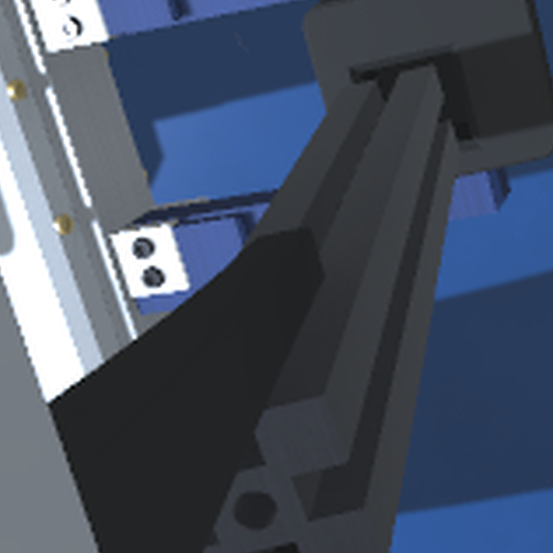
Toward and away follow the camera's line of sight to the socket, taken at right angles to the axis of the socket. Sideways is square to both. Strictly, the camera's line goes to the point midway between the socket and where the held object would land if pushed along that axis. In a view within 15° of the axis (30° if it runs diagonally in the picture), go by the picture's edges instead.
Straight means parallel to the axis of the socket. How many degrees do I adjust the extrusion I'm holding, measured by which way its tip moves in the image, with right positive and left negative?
2°
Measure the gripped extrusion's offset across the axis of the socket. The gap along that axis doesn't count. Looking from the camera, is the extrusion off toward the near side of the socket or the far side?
Far side
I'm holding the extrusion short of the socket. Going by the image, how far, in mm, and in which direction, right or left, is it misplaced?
2 mm, left
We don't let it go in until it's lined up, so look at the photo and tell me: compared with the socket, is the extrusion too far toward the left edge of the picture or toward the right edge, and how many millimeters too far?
Toward the left edge, 2 mm
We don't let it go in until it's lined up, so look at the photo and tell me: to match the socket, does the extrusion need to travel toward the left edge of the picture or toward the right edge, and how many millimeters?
Toward the right edge, 2 mm
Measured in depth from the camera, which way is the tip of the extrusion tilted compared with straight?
Toward the camera
